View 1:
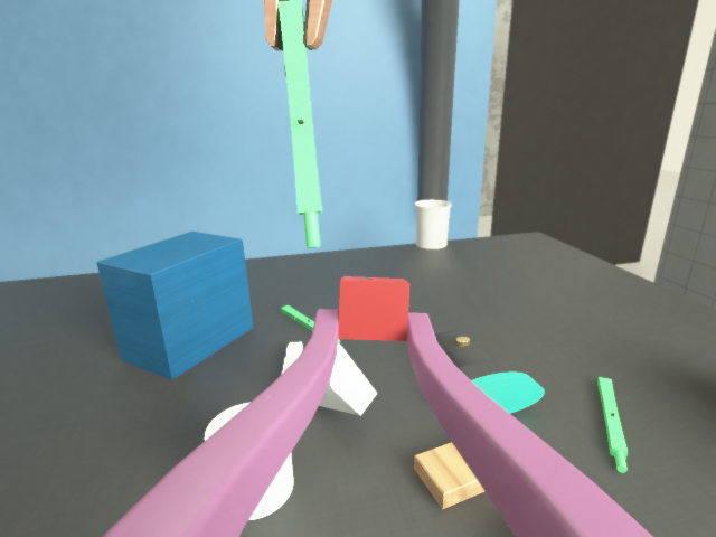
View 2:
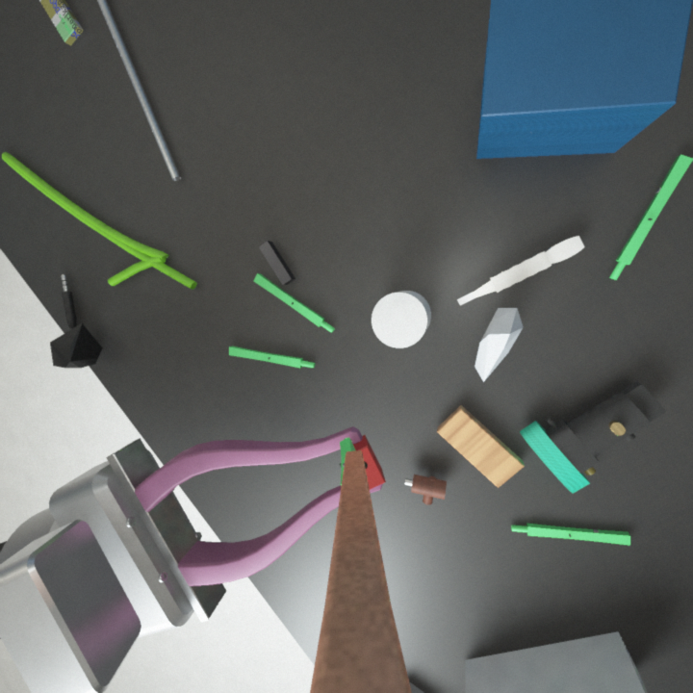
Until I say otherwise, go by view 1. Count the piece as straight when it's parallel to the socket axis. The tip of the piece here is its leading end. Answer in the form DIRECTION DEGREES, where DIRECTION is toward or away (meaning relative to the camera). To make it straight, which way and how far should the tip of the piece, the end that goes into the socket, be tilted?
away 3.8
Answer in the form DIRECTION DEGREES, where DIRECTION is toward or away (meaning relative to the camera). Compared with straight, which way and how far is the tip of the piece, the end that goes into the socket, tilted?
toward 3.8
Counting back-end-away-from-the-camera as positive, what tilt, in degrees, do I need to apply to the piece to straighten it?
-3.8 degrees
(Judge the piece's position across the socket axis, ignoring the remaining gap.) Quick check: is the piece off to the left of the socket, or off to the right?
It's off to the left.
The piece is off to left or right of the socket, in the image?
Left
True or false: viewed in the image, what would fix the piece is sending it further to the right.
True
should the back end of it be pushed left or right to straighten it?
right
